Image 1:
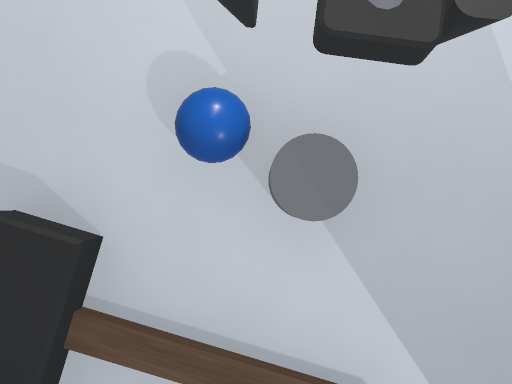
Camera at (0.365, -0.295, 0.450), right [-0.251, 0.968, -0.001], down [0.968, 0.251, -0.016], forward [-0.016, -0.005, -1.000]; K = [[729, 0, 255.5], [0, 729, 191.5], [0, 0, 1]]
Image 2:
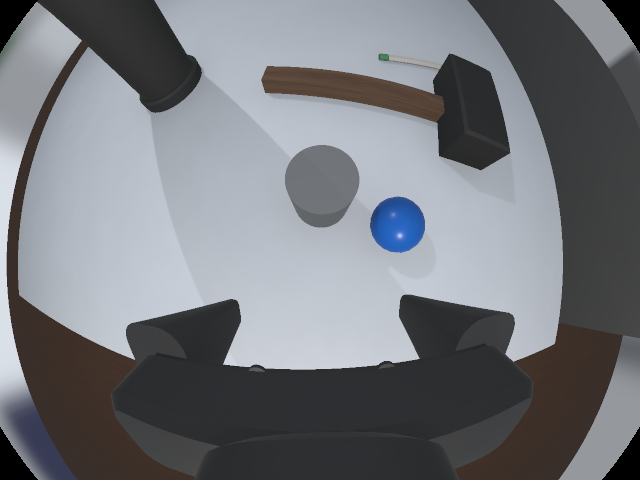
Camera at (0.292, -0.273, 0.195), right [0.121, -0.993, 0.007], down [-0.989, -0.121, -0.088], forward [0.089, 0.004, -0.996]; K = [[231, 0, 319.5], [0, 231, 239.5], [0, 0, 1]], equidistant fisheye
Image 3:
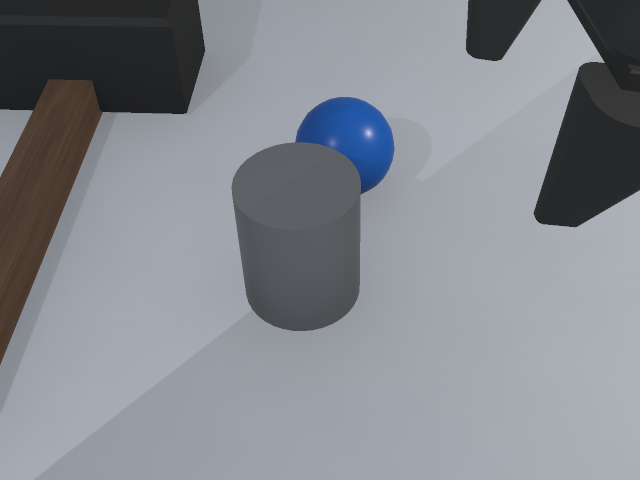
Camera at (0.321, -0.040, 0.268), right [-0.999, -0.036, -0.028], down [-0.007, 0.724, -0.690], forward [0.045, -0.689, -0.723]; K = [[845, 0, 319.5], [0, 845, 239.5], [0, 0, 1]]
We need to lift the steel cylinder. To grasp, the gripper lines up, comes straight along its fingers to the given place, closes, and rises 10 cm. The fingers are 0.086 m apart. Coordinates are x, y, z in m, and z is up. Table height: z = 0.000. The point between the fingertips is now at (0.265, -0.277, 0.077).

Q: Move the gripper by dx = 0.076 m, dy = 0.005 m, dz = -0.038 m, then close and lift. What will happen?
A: It's held firmly, and lifts cleanly.
